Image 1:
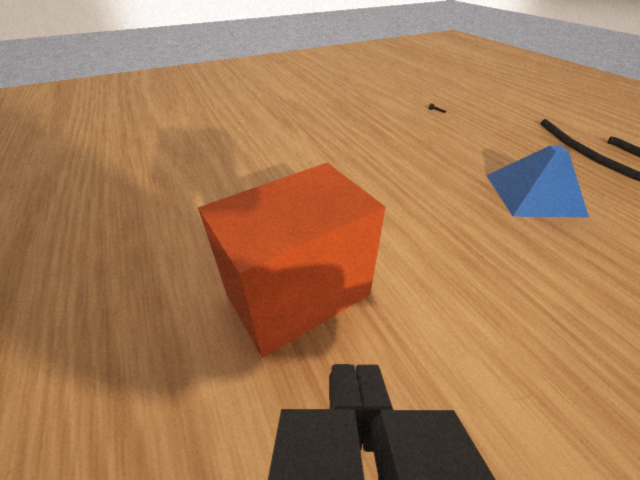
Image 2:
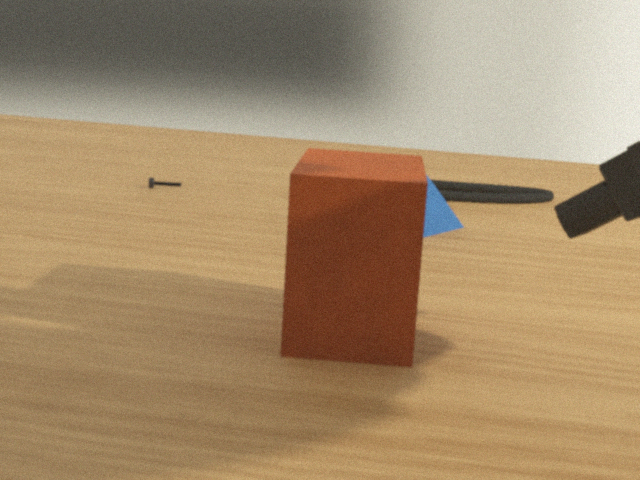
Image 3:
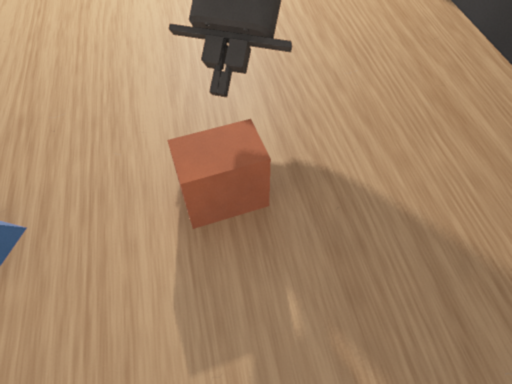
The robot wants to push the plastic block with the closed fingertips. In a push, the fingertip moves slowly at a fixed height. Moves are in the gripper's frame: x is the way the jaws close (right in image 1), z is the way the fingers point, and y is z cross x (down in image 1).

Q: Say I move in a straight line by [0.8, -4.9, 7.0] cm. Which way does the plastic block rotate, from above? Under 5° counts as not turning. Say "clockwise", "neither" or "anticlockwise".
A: anticlockwise

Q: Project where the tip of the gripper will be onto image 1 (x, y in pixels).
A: [359, 207]

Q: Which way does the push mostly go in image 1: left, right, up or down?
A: up

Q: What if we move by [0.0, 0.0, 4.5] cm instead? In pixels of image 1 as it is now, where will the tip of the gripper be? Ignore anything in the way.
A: [344, 322]

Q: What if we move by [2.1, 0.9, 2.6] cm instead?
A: [401, 363]

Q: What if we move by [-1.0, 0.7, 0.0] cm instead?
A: [322, 403]

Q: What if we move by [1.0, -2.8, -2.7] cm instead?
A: [419, 332]

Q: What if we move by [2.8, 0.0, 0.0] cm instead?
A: [449, 383]

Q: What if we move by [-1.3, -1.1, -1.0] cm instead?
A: [309, 364]
